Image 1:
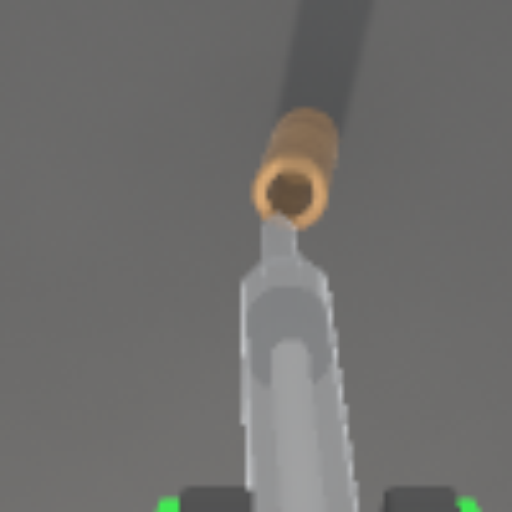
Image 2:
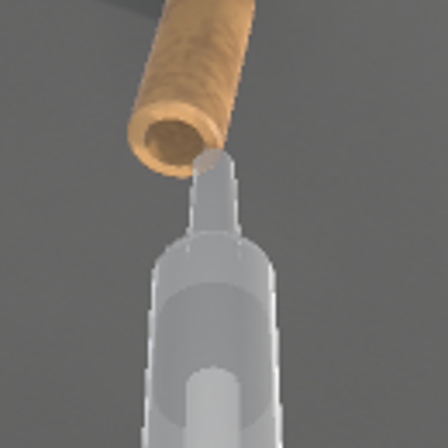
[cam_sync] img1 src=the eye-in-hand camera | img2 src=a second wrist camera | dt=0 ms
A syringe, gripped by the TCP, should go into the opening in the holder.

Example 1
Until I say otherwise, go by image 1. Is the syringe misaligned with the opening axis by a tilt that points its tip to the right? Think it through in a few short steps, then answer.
Tip at [278, 227]
30 mm back along its center line: [291, 381]
If it were straight, that would be at [244, 339]
The difference has a component of 57.4 px to the right
At about 10.85 px/mm, that's 57.4 / 10.85 = 5.3 mm
Its tail end leans asin(5.3 / 30) = 10° that way, so its tip points to the left
So: No
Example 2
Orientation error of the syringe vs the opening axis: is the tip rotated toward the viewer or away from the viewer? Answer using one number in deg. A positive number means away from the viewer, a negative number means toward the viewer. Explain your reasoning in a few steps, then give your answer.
Tip at [278, 227]
30 mm back along its center line: [291, 381]
If it were straight, that would be at [244, 339]
The difference has a component of 28.8 px away from the viewer
At about 10.01 px/mm, that's 28.8 / 10.01 = 2.9 mm
Its tail end leans asin(2.9 / 30) = 6° that way, so its tip points toward the viewer
So: -6
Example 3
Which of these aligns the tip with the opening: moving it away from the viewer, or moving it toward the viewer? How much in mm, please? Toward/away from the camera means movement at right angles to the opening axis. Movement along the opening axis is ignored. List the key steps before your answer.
Image 1: tip at [278, 227], opening at [290, 194]
Image 2: tip at [214, 165], opening at [174, 142]
Let g be the gap along the axis, d the offset away from image 1's camera, and s the offset to the right in image 1
s ≈ -0.2 mm
In image 1 it looks 3.7 mm out along the axis: 0.32 g + 0.95 d = 3.7
In image 2 it looks 0.9 mm out along the axis: 0.68 g + 0.12 d - 0.72 s = 0.9
Solving: g = 0.5 mm, d = 3.7 mm
So: 3.7 mm toward
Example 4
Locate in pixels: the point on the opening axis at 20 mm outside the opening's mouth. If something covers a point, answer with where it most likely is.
[270, 260]
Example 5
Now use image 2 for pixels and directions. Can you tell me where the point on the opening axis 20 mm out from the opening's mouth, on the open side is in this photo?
[124, 330]
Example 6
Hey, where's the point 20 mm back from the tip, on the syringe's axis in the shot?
[213, 331]
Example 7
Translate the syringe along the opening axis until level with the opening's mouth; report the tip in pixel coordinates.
[215, 161]
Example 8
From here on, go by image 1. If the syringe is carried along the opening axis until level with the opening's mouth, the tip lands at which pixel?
[278, 226]
